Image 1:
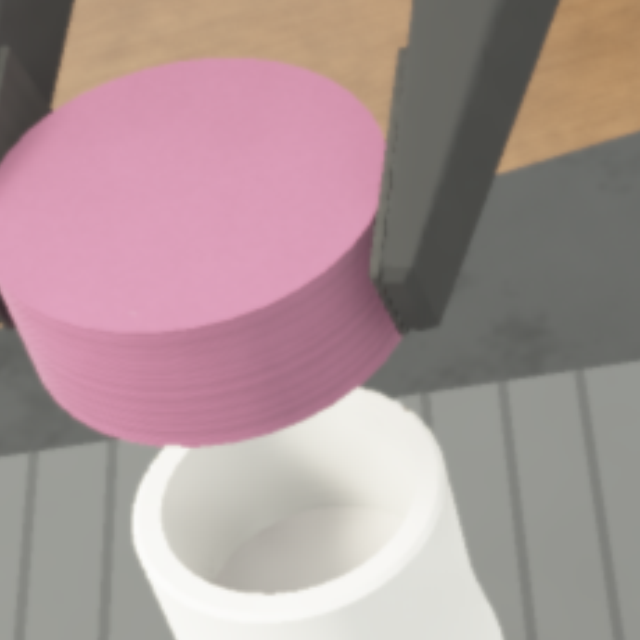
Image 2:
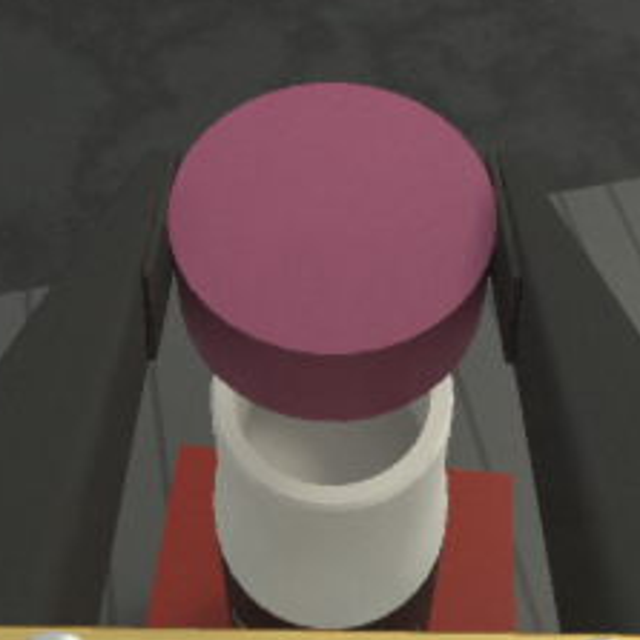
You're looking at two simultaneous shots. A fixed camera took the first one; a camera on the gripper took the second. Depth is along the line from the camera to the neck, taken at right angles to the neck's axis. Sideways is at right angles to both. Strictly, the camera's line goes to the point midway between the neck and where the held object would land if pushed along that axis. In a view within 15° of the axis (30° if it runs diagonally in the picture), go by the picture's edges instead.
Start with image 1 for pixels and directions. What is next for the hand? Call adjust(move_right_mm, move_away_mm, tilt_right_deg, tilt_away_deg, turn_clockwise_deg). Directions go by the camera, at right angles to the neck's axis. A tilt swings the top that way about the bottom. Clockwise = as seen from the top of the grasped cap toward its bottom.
adjust(-0.3, -0.2, 0, 0, 0)
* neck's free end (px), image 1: (288, 492)
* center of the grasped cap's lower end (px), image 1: (226, 305)
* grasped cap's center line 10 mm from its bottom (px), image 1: (199, 227)
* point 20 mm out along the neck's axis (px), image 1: (242, 361)
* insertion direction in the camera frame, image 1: [0.05, 0.62, 0.78]
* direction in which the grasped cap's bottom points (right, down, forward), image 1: [0.05, 0.62, 0.78]
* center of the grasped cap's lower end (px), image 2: (331, 278)
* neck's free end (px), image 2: (331, 387)
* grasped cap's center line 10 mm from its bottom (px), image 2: (332, 230)
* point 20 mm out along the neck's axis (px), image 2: (332, 308)
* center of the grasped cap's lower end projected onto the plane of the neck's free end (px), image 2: (330, 389)
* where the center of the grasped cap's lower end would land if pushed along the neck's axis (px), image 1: (290, 490)
